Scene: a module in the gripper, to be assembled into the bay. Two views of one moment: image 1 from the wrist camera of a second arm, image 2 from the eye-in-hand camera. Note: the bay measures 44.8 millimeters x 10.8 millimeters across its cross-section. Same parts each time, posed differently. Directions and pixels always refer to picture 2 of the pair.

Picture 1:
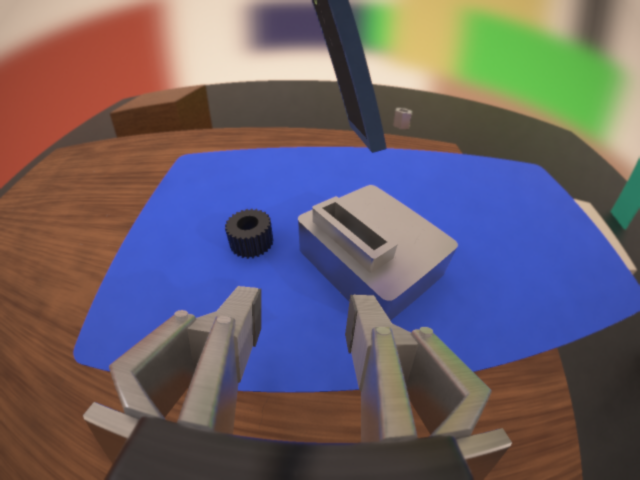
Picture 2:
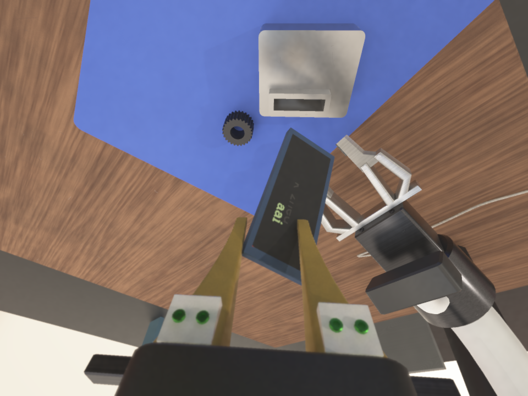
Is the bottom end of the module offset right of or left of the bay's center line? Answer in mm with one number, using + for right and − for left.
+5.1
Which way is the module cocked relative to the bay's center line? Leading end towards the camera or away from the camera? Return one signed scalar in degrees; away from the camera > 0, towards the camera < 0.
-7
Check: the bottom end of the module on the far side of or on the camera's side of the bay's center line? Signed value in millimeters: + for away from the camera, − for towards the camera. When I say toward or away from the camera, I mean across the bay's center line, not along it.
+5.9
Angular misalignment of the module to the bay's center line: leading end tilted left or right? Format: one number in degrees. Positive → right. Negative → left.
+17
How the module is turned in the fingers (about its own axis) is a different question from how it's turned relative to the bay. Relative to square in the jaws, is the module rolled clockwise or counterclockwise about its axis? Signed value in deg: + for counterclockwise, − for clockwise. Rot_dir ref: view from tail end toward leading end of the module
-29
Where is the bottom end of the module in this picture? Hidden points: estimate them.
(310, 144)
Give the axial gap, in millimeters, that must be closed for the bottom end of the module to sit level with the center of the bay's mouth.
56.7 mm

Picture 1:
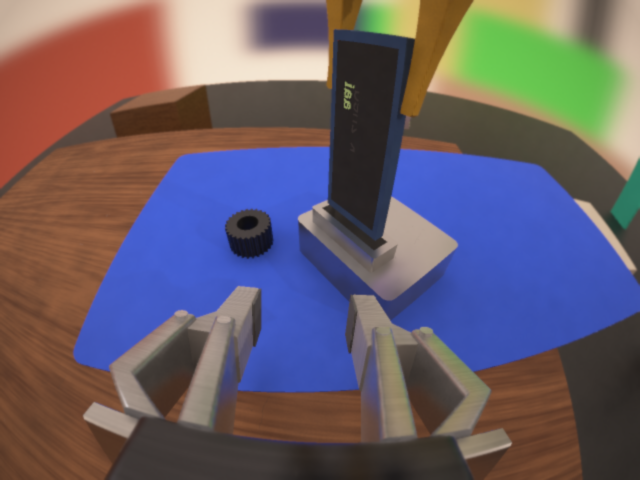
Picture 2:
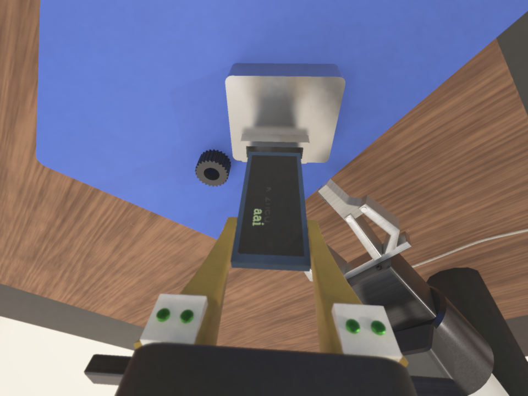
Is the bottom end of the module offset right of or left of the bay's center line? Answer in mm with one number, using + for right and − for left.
0.0
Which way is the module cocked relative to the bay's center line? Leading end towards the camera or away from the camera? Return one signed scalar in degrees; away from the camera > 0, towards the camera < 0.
0
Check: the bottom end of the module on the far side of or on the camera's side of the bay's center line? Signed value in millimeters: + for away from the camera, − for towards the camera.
0.0
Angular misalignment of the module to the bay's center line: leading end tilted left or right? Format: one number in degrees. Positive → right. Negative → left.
0
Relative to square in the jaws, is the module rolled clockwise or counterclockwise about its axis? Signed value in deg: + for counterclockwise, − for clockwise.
0
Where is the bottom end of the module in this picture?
(274, 155)
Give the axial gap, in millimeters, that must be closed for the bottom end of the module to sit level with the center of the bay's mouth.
3.6 mm
